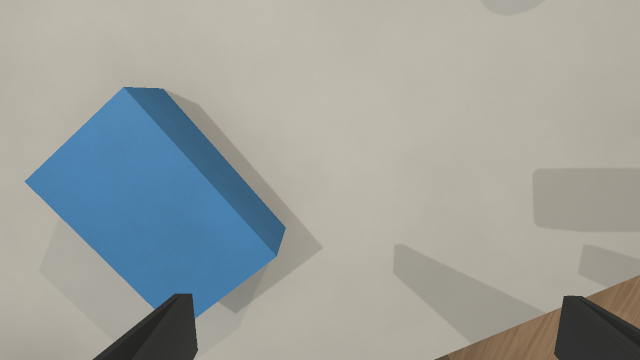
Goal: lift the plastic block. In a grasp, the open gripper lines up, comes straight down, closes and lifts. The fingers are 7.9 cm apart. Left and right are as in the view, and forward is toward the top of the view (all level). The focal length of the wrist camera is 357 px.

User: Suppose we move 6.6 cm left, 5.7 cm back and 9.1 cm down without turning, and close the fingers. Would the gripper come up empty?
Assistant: Yes.

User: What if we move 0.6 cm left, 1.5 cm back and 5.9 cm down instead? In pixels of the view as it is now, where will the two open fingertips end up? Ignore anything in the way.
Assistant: (238, 263) and (441, 263)

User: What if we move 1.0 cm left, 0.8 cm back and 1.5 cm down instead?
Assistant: (181, 311) and (479, 313)
